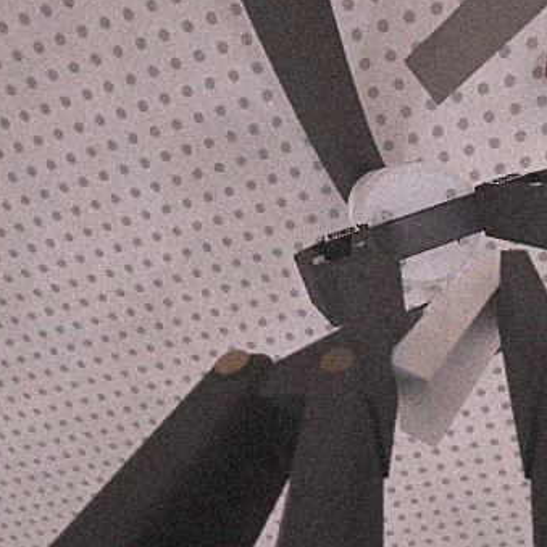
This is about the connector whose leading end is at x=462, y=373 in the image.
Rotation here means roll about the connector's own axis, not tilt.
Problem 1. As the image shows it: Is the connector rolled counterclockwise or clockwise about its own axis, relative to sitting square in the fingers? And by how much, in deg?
Clockwise, 30°
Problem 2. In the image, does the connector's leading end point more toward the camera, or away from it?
Away
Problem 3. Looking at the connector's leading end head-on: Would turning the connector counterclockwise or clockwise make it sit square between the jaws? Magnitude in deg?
Clockwise, 30°
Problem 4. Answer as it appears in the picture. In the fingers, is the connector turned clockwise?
Yes
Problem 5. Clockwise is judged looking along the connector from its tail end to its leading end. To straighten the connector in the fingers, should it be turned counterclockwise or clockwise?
Counterclockwise
